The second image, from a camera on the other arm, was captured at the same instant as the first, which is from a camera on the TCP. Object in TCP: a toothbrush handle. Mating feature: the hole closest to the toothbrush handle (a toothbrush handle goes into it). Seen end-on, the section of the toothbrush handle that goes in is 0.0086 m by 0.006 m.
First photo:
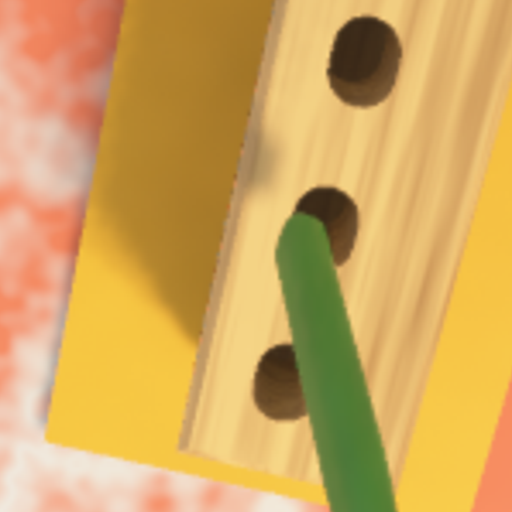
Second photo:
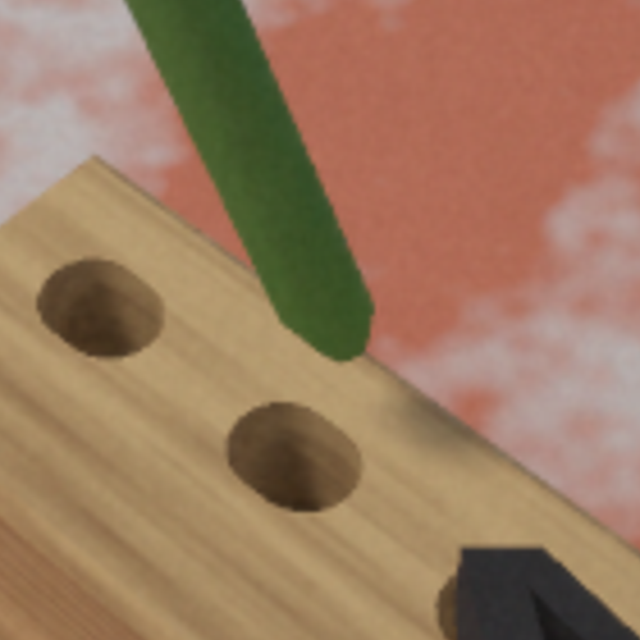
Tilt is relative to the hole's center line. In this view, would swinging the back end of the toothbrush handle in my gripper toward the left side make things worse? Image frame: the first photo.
No
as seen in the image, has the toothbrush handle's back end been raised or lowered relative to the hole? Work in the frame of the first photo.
it's been lowered.
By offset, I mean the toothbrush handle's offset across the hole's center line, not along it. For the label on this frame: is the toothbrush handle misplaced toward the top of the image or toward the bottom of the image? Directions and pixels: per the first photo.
Top
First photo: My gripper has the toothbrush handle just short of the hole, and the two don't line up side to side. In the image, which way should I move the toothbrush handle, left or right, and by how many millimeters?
Right, 3.7 mm
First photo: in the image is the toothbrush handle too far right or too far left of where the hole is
too far left
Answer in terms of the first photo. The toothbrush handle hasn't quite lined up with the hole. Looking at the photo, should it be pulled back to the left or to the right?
It should be pulled back to the right.
